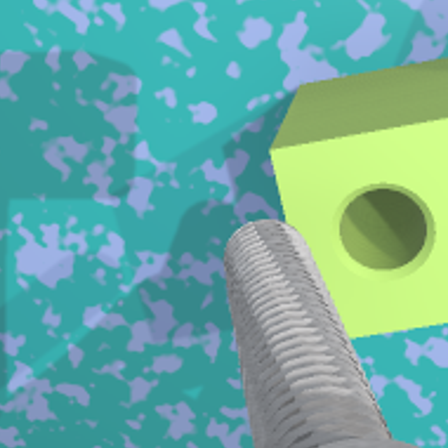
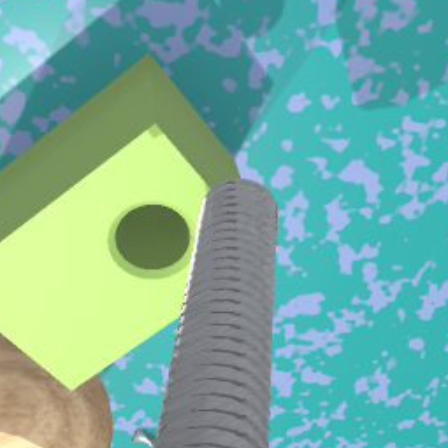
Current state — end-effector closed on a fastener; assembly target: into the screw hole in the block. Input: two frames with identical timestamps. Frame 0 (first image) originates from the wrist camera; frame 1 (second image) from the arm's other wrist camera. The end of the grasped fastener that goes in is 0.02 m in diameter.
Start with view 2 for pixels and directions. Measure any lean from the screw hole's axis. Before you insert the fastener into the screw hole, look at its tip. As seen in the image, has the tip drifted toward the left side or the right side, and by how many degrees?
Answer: The right side, 12.2 degrees
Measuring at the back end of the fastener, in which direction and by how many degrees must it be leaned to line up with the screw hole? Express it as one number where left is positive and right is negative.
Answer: -12.2°
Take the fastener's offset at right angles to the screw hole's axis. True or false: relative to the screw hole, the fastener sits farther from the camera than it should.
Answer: False
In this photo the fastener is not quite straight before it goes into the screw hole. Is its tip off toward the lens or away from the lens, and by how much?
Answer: Toward the lens, 6.0°
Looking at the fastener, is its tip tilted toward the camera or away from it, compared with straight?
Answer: toward
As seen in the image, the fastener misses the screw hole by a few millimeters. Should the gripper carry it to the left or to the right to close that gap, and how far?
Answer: To the left, 24.2 mm
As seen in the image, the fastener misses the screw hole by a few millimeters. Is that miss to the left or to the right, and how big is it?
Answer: To the right, 24.2 mm
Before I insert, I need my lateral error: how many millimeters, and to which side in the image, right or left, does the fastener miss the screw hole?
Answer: 24.2 mm, right
